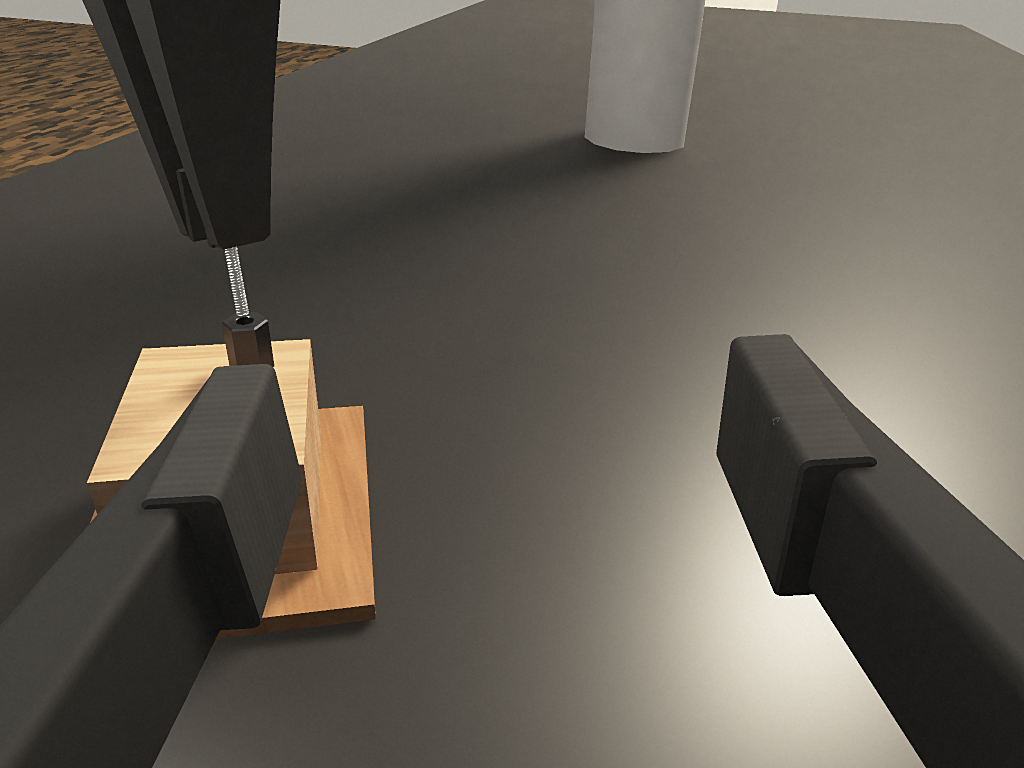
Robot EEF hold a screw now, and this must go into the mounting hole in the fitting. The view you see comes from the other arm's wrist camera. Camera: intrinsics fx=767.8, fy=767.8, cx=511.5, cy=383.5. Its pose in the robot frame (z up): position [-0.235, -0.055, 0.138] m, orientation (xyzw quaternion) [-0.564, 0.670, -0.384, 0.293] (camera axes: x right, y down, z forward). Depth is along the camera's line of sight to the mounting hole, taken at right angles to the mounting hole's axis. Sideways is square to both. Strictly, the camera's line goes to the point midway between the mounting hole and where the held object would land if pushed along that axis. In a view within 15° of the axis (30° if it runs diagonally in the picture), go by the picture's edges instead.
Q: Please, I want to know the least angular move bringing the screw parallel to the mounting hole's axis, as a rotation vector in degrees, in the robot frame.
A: [2, -8, 0]
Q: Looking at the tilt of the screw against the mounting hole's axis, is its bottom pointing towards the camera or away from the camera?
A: Towards
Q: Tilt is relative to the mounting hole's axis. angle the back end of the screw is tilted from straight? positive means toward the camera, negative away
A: -8°
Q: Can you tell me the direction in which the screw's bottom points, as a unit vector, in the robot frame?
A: [-0.14, -0.04, -0.99]
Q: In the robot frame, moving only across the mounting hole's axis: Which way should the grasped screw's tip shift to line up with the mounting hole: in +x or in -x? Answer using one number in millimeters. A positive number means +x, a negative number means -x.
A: 0.0
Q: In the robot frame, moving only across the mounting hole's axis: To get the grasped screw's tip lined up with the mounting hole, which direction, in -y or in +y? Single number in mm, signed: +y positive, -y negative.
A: -0.2
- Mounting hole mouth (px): (244, 320)
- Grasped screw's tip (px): (242, 314)
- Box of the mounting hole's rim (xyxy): [235, 316, 253, 324]
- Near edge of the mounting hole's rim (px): (245, 324)
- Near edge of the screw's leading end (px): (243, 316)
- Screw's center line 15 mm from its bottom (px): (231, 253)
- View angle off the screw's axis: 72°
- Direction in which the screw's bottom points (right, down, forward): [0.03, 0.91, 0.42]
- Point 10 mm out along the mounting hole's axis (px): (238, 282)
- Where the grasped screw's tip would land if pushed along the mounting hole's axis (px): (243, 320)
